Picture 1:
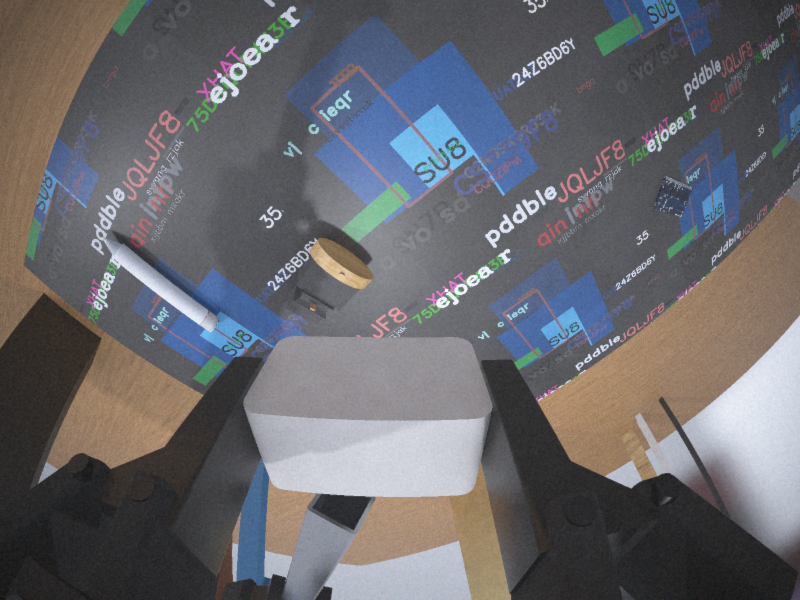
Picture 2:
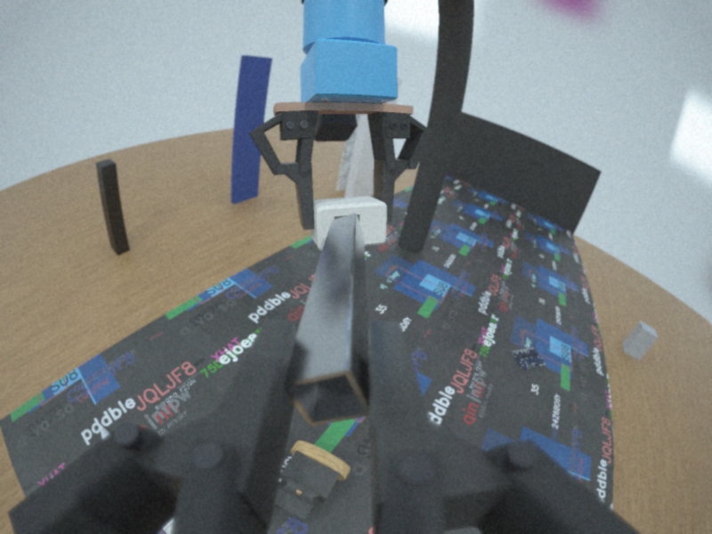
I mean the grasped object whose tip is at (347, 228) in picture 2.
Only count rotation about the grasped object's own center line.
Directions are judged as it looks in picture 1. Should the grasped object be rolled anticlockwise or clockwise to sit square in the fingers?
anticlockwise
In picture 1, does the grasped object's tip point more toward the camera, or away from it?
toward
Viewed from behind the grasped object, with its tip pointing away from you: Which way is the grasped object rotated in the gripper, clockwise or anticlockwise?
anticlockwise
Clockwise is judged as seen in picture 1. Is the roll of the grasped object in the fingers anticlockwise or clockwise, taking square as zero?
clockwise
